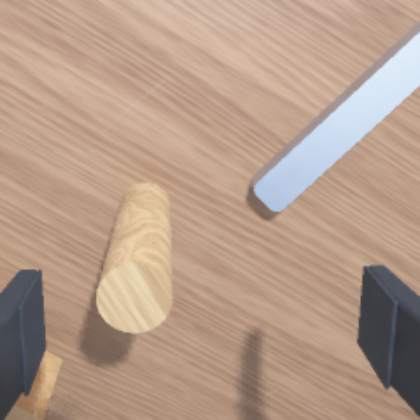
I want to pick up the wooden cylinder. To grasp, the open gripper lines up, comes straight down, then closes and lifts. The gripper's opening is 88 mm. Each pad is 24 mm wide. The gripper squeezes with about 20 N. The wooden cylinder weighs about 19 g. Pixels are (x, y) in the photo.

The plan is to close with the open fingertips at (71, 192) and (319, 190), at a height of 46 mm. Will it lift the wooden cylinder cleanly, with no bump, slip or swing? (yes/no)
no
